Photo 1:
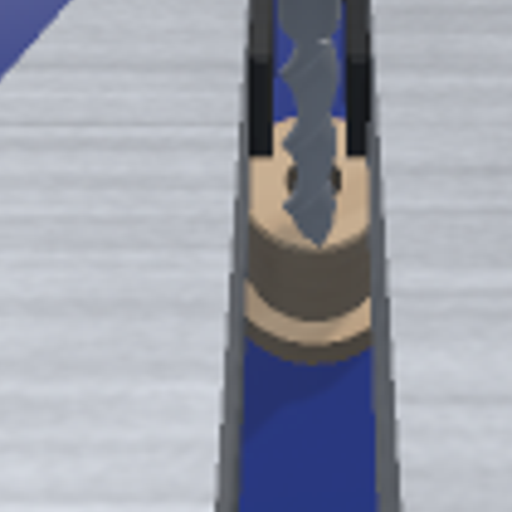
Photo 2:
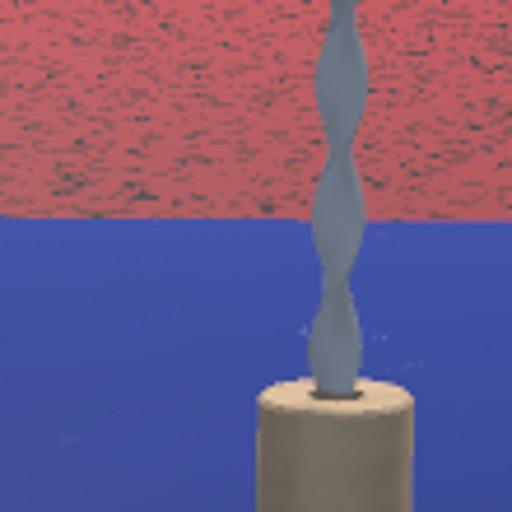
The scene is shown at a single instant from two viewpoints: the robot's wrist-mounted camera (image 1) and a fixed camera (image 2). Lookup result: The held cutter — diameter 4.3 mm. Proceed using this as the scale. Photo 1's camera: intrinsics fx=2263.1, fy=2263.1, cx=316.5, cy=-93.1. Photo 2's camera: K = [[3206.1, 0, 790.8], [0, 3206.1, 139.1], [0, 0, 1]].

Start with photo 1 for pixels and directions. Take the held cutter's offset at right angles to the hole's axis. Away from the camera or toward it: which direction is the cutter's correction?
Away from the camera.
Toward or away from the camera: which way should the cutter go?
Away from the camera
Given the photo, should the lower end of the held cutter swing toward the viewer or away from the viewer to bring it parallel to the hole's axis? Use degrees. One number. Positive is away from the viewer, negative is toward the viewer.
2
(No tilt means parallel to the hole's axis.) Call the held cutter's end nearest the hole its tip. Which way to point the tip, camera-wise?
Away from the camera.
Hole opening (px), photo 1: [313, 180]
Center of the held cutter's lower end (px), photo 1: [309, 224]
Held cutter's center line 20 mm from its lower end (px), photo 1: [309, 105]
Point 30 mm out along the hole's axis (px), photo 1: [312, 4]
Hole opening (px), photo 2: [336, 394]
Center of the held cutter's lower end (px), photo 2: [333, 389]
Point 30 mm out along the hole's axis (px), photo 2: [344, 28]
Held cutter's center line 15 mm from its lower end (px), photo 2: [338, 203]
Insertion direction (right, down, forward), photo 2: [-0.04, 0.99, 0.15]
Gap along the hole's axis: 0.2 cm
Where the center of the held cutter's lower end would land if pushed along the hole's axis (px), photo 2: [333, 408]
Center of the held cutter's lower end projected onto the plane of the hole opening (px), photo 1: [309, 232]
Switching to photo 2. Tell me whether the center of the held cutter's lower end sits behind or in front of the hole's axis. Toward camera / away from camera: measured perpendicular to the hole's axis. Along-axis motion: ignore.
In front
